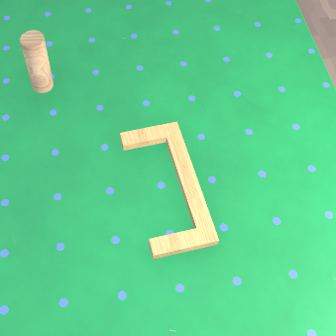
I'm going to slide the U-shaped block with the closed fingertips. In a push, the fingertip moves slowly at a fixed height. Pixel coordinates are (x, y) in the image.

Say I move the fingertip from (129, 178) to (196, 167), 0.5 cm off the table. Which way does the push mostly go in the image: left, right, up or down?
right

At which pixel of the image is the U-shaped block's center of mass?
(176, 183)

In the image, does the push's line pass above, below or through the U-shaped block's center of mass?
Above it

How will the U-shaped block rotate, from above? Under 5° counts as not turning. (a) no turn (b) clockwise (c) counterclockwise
b
